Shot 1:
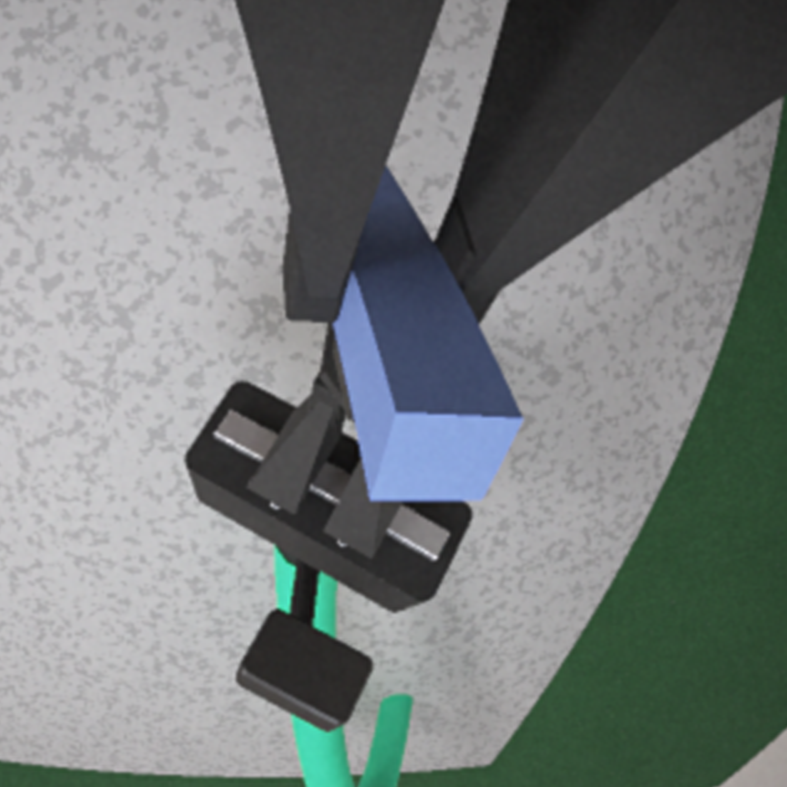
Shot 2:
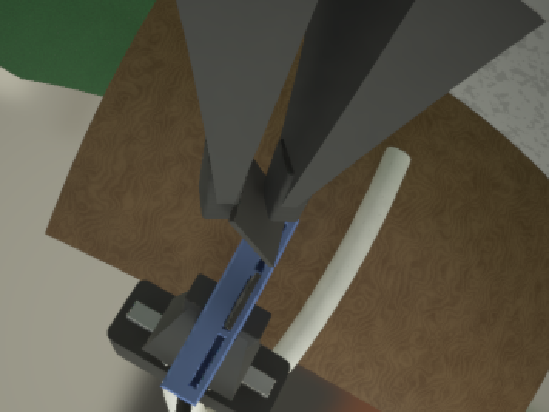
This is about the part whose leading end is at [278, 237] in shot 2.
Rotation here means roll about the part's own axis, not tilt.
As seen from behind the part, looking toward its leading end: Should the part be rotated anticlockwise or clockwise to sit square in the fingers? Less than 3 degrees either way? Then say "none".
anticlockwise
